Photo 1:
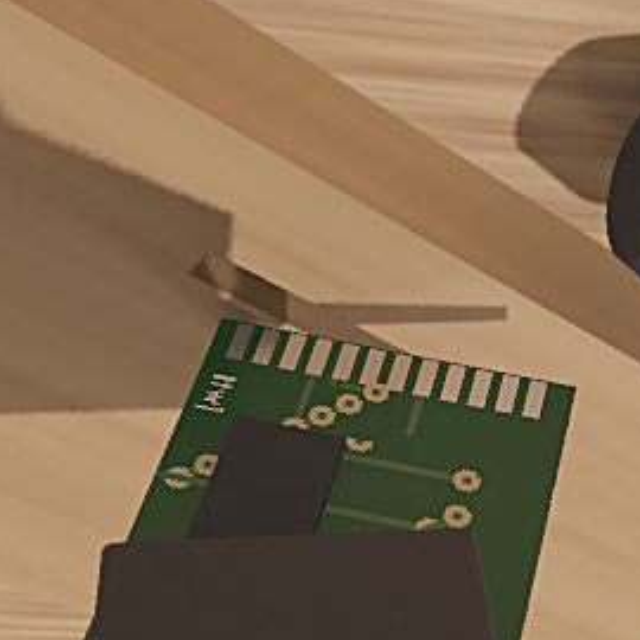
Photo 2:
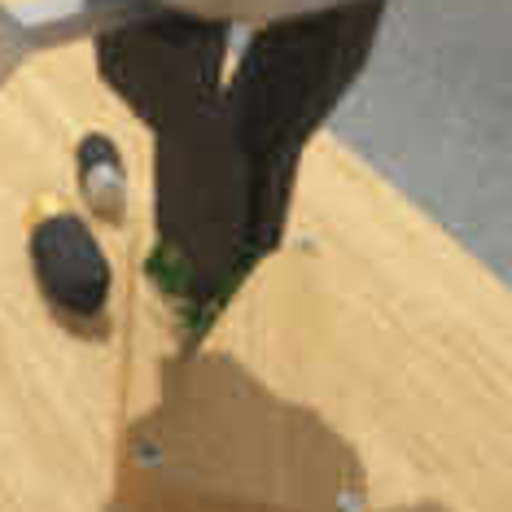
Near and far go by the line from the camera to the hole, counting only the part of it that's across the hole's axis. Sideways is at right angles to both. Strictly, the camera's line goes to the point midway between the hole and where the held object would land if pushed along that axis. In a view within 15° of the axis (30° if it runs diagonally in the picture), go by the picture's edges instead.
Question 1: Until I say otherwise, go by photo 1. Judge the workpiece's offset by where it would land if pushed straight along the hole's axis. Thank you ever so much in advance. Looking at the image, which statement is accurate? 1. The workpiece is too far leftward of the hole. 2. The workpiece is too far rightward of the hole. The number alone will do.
2
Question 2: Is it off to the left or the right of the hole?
right
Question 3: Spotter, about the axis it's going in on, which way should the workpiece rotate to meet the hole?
Clockwise
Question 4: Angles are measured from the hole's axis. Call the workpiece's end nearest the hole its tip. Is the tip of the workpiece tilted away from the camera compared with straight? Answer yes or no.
yes
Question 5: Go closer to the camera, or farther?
Farther.
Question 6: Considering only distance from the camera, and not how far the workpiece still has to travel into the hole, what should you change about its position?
Move it farther from the camera
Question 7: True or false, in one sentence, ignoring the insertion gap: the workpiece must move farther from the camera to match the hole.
True, it must move farther from the camera.
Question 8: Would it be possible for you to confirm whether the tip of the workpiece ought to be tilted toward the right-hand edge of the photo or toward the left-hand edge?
It ought to be tilted toward the left-hand edge.
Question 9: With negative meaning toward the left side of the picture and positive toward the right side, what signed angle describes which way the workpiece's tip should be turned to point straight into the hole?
-17°
